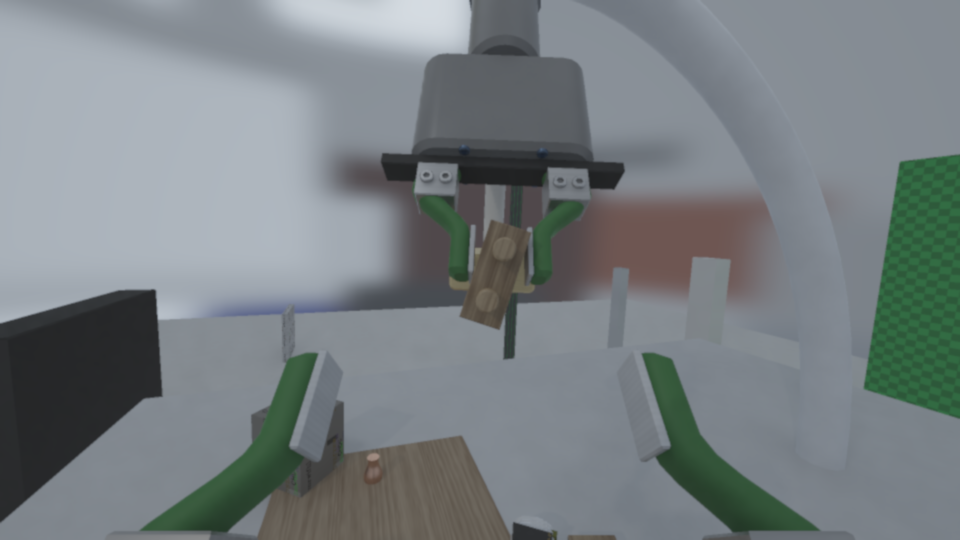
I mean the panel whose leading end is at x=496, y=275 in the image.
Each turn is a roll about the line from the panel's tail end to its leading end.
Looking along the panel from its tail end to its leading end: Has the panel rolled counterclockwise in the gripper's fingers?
Yes
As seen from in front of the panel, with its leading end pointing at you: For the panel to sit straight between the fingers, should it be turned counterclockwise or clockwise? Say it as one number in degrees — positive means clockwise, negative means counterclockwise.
-15.8
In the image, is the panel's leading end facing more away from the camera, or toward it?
Toward
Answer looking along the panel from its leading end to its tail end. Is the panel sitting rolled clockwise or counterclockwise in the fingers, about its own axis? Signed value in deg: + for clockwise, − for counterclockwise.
+15.8
